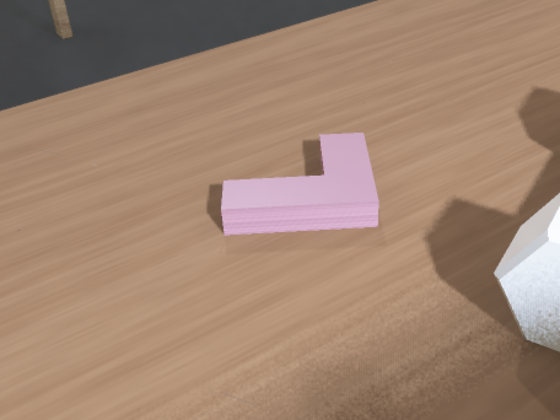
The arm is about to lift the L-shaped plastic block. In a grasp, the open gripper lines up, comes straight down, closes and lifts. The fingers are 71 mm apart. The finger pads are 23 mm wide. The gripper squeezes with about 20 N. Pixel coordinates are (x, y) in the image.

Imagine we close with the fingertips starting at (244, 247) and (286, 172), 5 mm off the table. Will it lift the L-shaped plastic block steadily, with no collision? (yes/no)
yes
